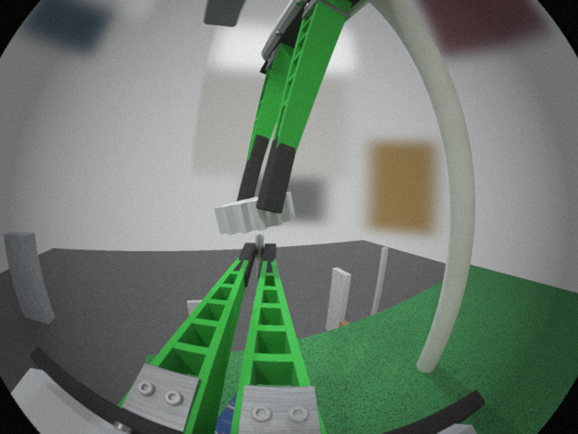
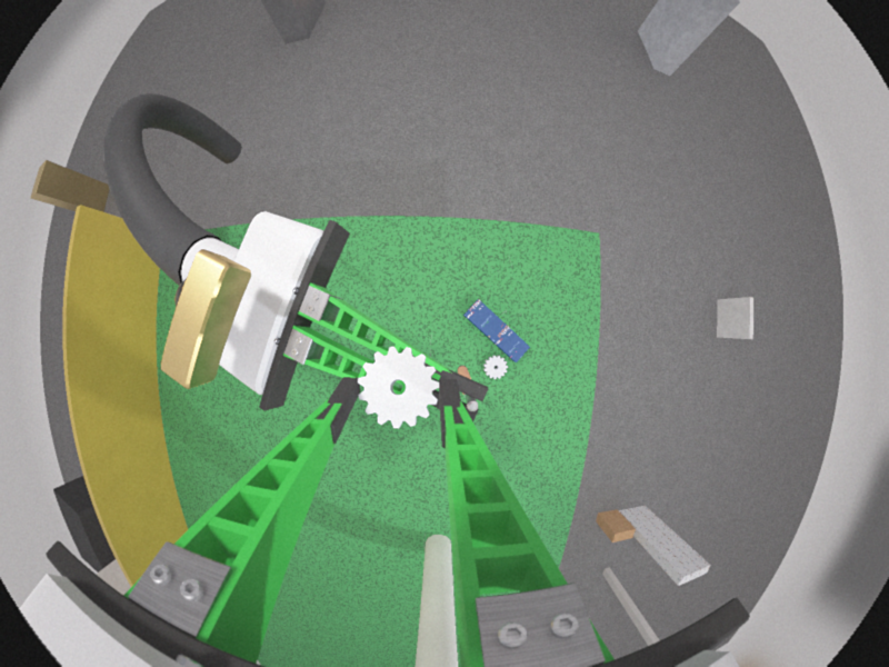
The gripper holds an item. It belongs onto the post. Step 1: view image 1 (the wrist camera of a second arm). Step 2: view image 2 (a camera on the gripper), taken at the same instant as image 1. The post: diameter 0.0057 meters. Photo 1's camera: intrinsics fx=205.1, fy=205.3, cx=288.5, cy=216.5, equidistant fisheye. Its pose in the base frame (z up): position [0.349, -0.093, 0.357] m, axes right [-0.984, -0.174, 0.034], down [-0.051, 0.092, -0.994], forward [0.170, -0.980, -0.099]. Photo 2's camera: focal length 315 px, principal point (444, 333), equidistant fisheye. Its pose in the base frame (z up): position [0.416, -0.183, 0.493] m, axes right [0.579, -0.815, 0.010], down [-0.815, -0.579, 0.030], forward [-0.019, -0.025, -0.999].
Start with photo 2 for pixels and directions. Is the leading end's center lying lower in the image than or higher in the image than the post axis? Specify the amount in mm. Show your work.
Leading end at (400, 387), post at (472, 406)
Gap along the axis ≈ 13.1 mm
Pushed straight on, it lands at (404, 383)
Its miss has a component of 23.3 px up in the image
Scale that way ≈ 1.87 px/mm
Offset = 23.3 / 1.87 = 12.5 mm
=> 12.5 mm higher
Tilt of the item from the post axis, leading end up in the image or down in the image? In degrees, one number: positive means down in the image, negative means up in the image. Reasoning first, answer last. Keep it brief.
Leading end at (400, 387)
10 mm back along its center line: (398, 387)
If it were straight, that would be at (396, 391)
The difference has a component of 4.4 px up in the image
At about 2.17 px/mm, that's 4.4 / 2.17 = 2.0 mm
Its back end leans asin(2.0 / 10) = 12° that way, so its leading end points down in the image
=> +12
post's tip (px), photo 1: (259, 233)
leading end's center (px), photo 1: (257, 223)
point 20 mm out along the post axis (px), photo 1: (259, 203)
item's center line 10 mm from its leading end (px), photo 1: (252, 203)
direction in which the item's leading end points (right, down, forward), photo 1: [0.18, 0.97, 0.16]
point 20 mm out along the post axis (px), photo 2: (475, 417)
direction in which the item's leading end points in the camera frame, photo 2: [-0.05, 0.19, 0.98]
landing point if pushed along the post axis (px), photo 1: (257, 250)
